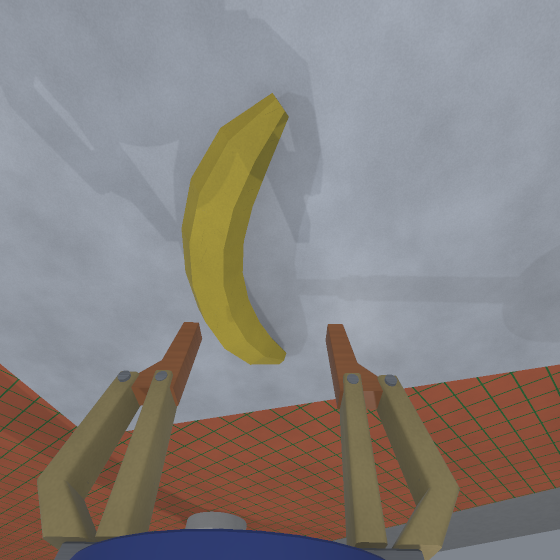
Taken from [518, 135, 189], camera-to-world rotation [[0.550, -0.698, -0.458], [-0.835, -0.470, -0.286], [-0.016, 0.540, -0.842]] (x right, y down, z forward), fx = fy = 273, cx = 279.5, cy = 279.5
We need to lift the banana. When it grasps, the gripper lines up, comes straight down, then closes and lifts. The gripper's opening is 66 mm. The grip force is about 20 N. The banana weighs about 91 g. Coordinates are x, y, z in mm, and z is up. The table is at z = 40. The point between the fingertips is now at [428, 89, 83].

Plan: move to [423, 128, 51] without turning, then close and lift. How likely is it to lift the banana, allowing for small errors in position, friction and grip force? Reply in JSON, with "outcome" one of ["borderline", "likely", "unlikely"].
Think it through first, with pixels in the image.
Open fingertips: [149, 271] and [260, 272]
Their height above the table: 11 mm
Way in: clear.
The fingers overlap it by 17 mm from their tips.
Width at the pads: 33 mm
Once gripped, the pads press on it head-on.
Weight: about 91 g
Center of mass: [230, 271], 9 mm horizontally from the middle of where it's gripped
The pads can hold that.
Answer: {"outcome": "likely"}

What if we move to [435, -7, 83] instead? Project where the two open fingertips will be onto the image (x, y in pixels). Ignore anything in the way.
[348, 389] and [456, 390]

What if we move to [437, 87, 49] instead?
[222, 285] and [329, 286]
